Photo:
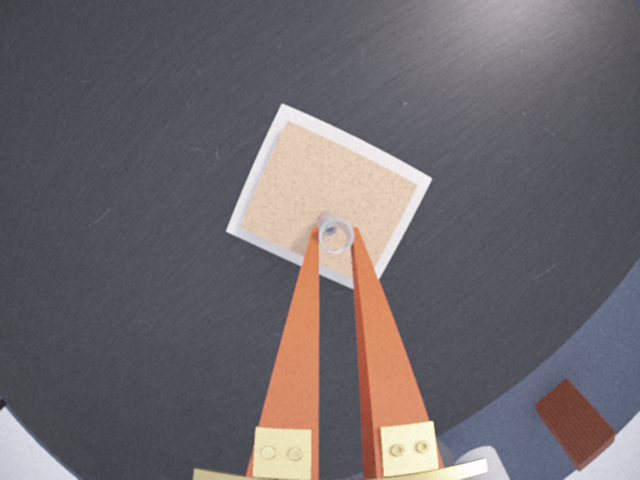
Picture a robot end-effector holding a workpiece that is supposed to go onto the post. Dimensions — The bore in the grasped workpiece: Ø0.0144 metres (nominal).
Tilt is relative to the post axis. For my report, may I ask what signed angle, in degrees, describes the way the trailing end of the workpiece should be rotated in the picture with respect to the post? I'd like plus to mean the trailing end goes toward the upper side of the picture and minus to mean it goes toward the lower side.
-18°
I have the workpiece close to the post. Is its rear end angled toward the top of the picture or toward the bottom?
Top
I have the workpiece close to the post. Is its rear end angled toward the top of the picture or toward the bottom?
Top
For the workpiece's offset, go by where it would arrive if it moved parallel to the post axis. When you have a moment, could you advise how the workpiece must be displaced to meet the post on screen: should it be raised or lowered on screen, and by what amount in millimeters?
Raised, 3 mm
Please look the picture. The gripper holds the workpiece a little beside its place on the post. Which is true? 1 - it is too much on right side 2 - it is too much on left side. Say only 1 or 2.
1
